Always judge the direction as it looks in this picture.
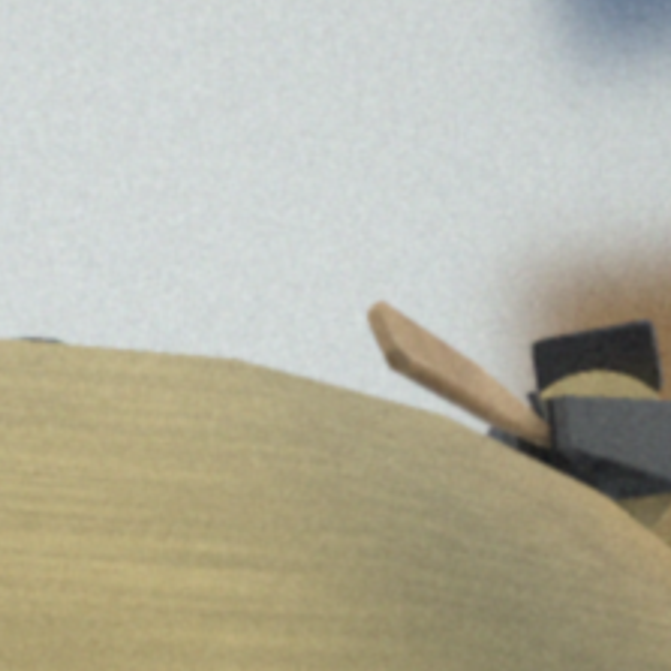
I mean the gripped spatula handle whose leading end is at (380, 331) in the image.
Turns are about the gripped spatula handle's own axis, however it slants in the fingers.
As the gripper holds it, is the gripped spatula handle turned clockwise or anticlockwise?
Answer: Anticlockwise

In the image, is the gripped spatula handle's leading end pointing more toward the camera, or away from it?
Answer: Toward
